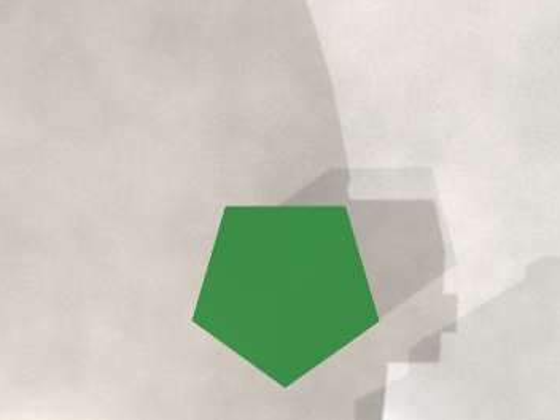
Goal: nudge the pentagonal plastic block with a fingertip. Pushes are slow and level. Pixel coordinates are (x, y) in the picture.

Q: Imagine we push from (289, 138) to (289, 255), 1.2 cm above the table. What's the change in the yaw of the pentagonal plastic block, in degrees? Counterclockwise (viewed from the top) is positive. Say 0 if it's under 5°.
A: 0
